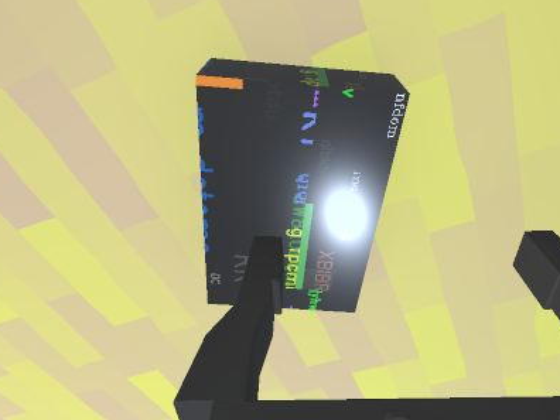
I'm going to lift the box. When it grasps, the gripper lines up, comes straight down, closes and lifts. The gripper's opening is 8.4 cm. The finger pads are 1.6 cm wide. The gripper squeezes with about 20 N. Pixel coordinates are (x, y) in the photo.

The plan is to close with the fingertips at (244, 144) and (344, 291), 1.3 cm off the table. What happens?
A finger hits the box on the way in.
